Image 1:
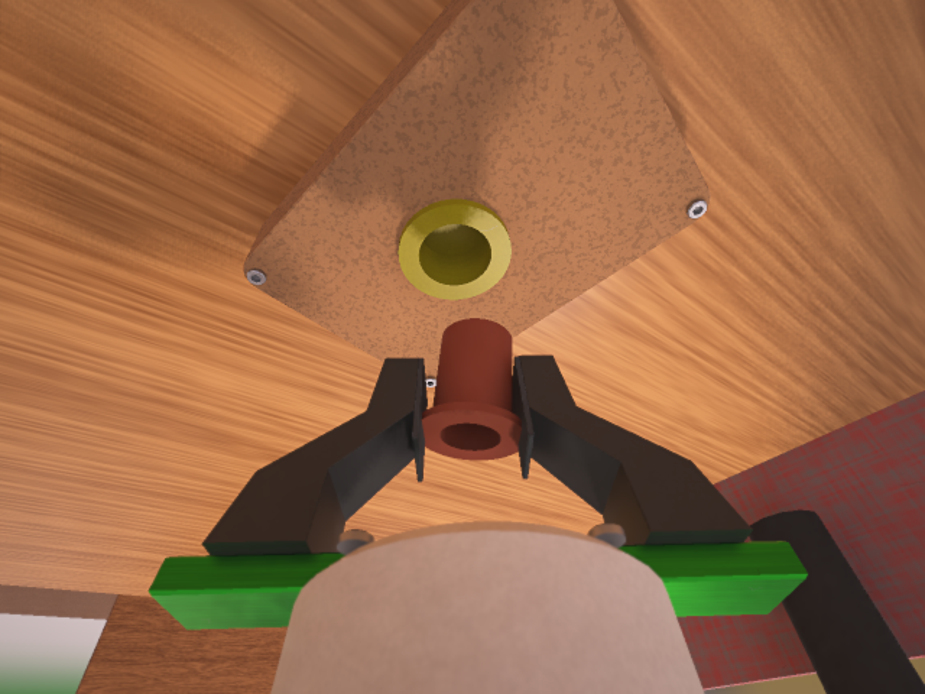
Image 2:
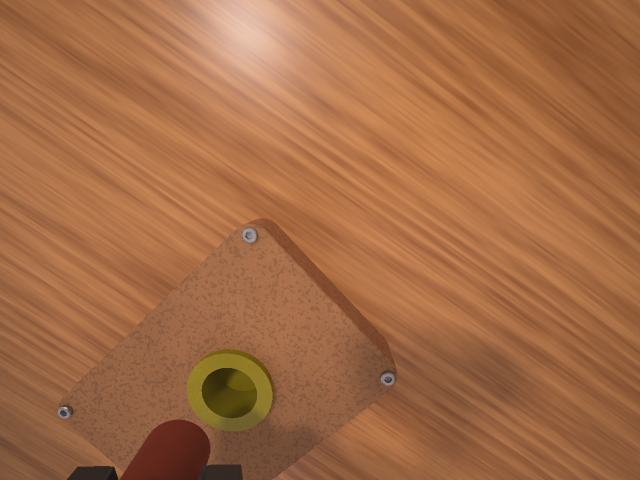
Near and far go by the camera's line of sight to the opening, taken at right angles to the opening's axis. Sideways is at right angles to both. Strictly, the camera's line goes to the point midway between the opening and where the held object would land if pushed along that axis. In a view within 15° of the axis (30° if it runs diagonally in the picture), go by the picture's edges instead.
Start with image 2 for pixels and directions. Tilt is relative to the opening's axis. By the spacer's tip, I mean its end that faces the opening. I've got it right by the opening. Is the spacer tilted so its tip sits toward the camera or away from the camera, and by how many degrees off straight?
Tip away from the camera, 9°
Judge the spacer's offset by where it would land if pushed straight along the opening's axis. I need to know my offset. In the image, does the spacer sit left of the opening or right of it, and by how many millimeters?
Left of it, 6.4 mm
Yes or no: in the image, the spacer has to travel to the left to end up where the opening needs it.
No
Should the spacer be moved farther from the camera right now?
Yes
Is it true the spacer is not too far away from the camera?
Yes
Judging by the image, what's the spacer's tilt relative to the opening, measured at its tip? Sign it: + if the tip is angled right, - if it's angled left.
-4°
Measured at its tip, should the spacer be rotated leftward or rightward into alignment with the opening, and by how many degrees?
Rightward, 4°
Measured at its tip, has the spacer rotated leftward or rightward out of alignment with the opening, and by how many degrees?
Leftward, 4°
